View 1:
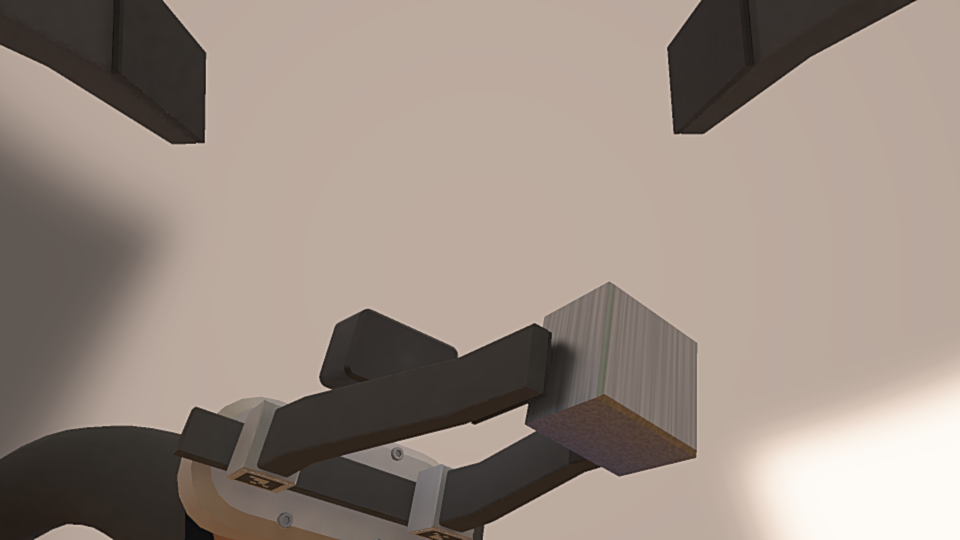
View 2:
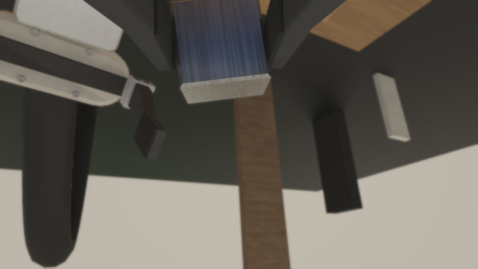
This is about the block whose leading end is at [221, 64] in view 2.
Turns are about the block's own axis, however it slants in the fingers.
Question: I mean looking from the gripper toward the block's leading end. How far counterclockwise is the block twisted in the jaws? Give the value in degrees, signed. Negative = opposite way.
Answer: +6
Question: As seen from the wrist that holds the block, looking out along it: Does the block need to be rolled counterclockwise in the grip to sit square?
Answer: no
